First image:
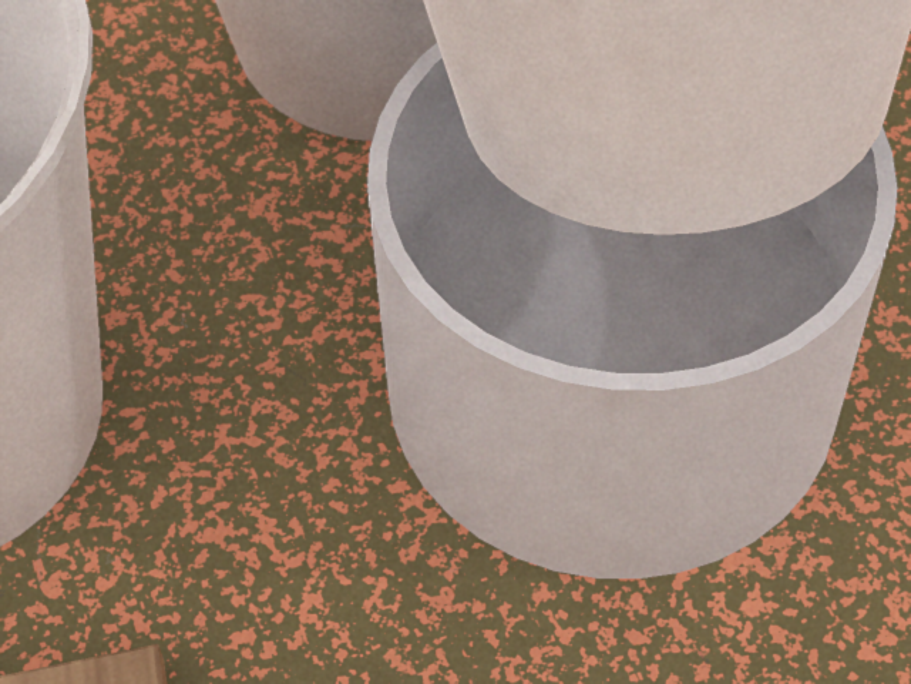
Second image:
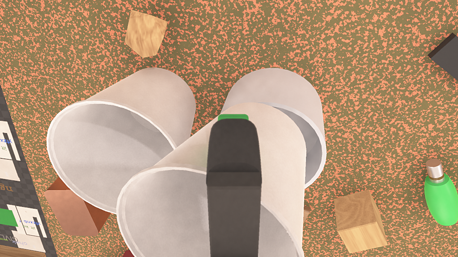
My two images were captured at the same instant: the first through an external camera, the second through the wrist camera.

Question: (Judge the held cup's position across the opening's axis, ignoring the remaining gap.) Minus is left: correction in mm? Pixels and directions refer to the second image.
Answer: 5 mm

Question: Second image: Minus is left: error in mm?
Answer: -5 mm

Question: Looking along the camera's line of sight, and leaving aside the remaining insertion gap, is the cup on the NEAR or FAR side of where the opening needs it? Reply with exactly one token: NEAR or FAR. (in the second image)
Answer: NEAR

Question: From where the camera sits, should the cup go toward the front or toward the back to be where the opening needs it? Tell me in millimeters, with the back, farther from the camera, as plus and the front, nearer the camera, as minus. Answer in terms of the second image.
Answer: +8 mm

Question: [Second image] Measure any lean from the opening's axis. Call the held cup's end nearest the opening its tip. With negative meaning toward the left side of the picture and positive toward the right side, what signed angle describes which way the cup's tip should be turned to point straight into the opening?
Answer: -10°

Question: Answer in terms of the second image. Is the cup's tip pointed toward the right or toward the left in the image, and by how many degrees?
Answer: Toward the right, 10°
